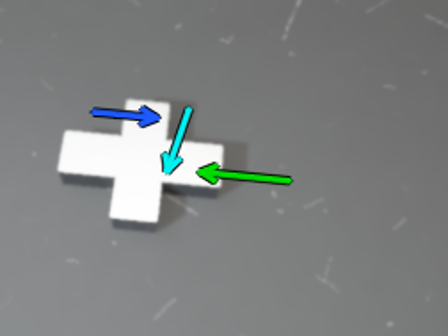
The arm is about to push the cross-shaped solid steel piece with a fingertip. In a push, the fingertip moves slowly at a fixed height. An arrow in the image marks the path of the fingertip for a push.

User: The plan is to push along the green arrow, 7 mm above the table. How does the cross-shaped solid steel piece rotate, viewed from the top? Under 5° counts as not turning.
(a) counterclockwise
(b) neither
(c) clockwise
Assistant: b
